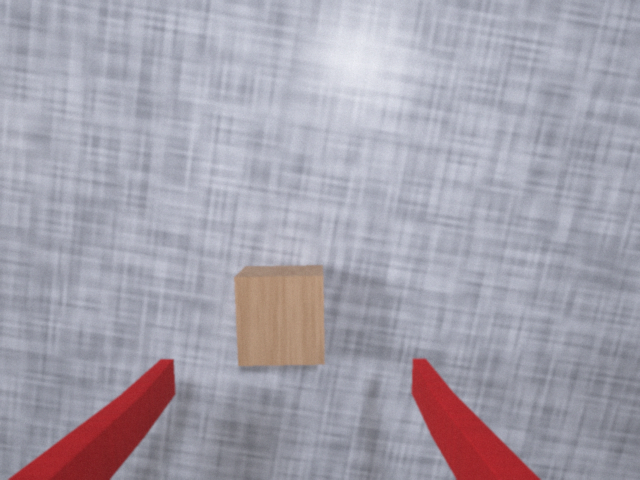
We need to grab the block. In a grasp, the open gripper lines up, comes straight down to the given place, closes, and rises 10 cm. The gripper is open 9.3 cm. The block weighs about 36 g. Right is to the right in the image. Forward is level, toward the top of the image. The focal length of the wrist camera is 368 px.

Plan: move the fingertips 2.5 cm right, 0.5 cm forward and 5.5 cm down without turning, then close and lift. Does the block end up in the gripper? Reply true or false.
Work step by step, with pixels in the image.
Open fingertips: (260, 317) and (432, 317)
Their height above the table: 1.9 cm
Way in: a finger hits the block at (257, 337).
Answer: false
